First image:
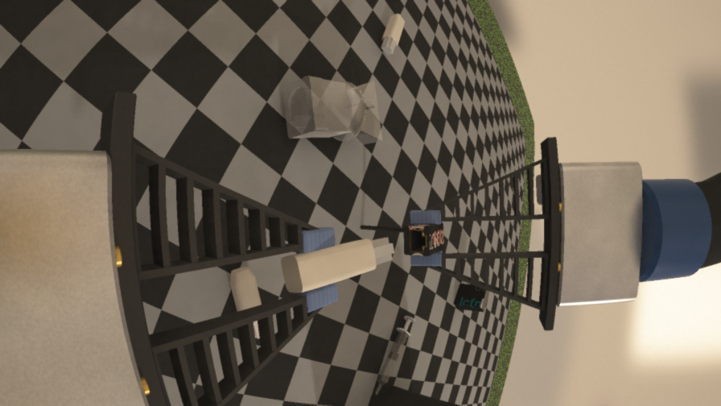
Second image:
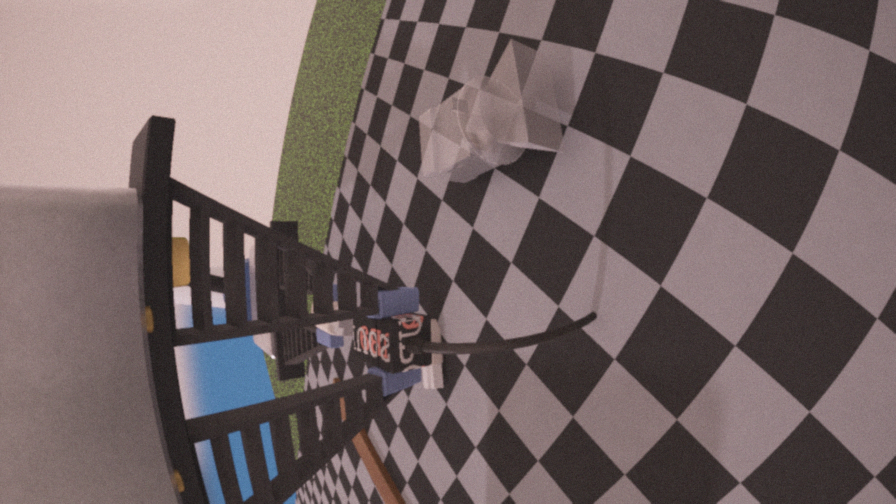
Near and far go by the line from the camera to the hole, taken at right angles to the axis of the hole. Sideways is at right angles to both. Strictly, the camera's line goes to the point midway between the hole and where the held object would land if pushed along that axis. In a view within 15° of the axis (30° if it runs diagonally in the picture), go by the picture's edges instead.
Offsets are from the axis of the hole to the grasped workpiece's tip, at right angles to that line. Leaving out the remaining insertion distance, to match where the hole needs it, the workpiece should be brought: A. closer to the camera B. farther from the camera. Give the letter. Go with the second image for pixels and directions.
A

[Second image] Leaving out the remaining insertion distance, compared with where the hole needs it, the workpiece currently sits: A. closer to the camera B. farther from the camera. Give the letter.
B

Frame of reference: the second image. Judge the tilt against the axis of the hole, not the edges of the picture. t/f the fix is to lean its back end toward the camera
true

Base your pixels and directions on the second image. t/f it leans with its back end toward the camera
false

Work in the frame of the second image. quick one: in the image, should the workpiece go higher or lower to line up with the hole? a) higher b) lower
b
